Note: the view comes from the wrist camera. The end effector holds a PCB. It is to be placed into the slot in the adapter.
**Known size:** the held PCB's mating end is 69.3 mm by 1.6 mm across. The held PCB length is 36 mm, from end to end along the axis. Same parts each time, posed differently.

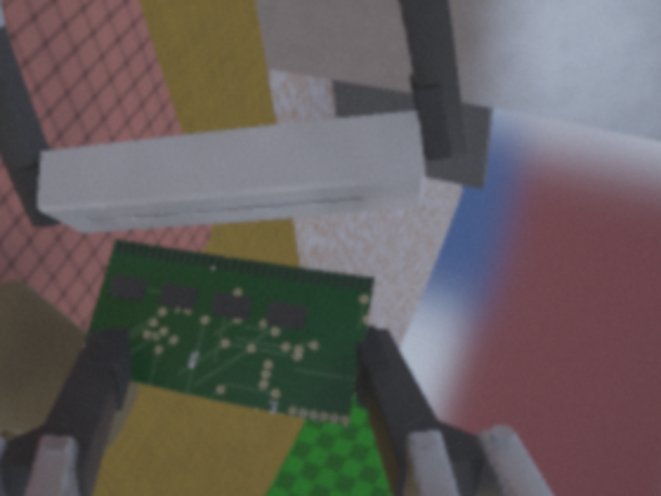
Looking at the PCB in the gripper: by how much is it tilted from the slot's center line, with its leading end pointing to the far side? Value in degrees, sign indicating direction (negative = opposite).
6
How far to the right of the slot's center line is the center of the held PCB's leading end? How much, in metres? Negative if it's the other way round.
0.0050
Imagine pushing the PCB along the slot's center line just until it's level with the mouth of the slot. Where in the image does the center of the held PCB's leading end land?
(238,217)

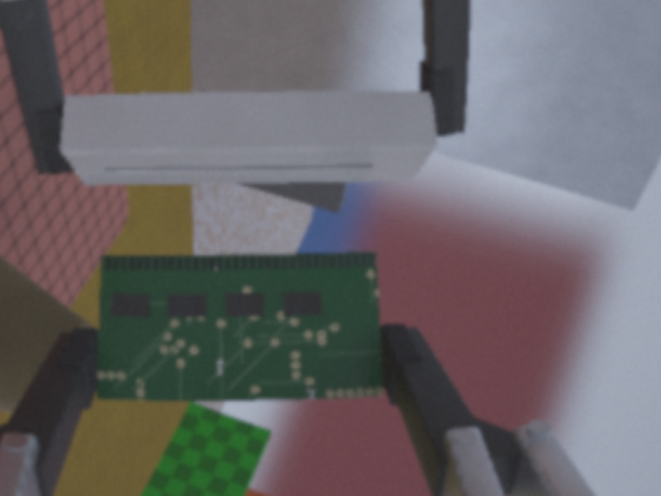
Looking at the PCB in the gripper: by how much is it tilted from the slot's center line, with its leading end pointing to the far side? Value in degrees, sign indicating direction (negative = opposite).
0
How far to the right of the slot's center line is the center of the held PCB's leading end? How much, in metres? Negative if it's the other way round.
0.0000
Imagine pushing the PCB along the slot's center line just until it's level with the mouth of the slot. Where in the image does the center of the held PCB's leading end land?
(237,168)

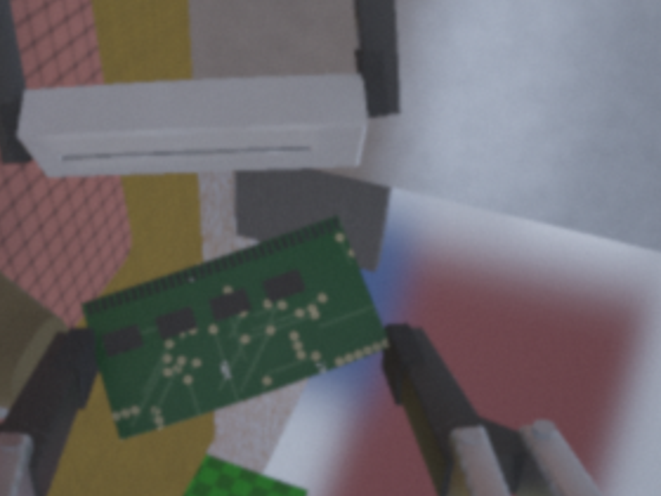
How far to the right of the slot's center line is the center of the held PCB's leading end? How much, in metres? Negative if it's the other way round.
0.0080
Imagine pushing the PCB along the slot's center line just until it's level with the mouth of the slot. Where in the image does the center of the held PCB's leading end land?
(210,147)

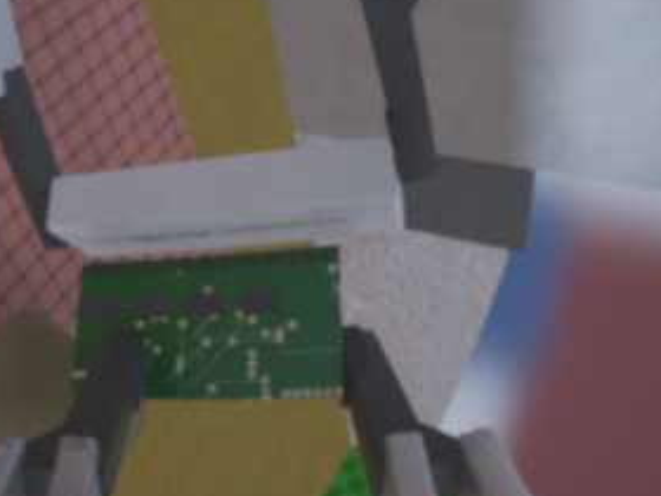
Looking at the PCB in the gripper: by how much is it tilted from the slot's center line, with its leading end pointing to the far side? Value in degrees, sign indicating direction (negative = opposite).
0
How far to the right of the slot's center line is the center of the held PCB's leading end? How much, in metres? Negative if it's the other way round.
-0.0019
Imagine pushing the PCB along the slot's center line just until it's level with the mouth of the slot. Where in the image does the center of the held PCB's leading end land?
(203,224)

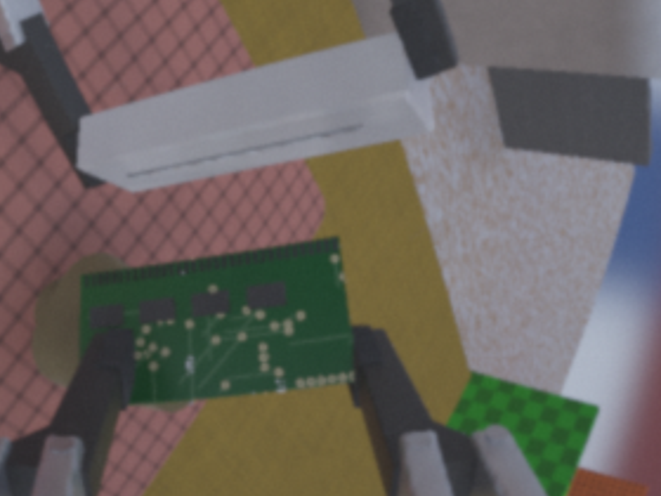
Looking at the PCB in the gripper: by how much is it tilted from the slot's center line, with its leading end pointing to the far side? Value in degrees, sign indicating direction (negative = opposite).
9
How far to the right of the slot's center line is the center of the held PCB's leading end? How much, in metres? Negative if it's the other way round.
-0.0079
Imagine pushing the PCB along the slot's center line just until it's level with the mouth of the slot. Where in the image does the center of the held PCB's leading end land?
(204,160)

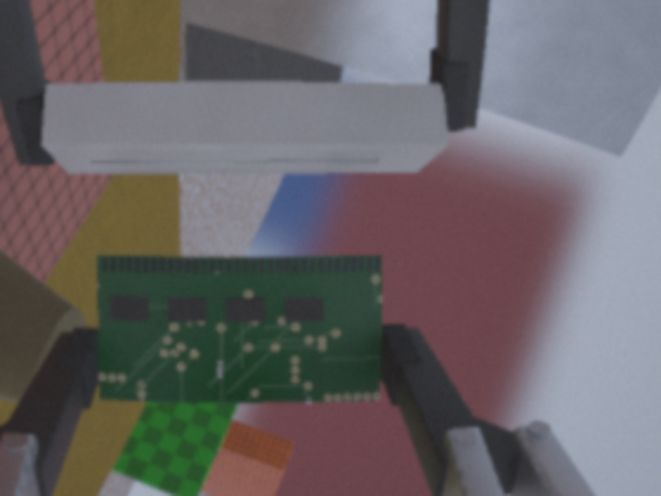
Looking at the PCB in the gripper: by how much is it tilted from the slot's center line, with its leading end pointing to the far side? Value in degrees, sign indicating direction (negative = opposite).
-9
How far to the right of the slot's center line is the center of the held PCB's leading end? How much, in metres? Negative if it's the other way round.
0.0016
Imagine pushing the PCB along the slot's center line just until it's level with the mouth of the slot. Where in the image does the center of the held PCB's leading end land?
(239,164)

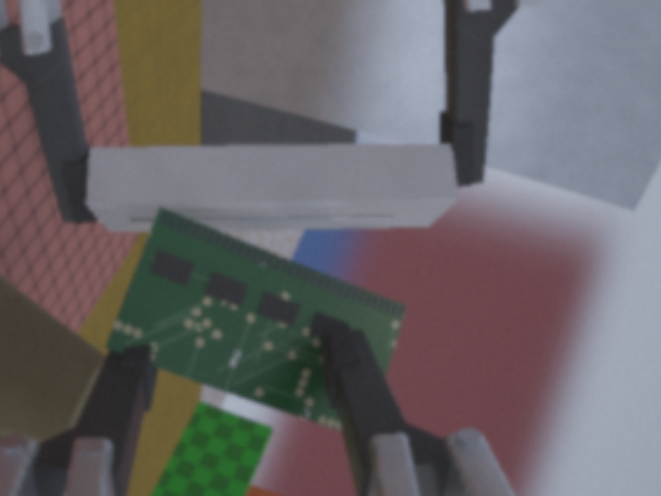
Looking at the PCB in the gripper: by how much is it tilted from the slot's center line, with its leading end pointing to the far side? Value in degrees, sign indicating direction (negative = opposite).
2
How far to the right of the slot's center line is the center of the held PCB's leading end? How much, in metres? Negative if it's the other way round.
0.0068
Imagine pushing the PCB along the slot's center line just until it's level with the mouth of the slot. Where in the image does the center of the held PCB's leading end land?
(287,211)

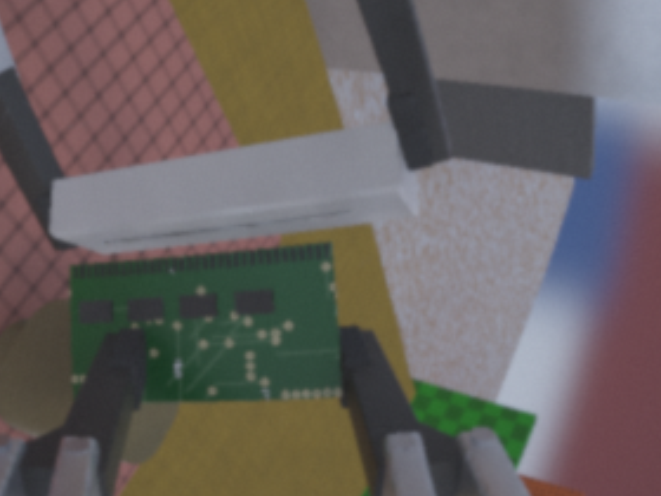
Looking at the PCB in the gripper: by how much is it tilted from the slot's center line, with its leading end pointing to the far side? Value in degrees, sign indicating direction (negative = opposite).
-4
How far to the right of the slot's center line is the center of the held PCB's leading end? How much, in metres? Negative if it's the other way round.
-0.0056
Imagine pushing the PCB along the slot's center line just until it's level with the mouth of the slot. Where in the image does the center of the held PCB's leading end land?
(192,226)
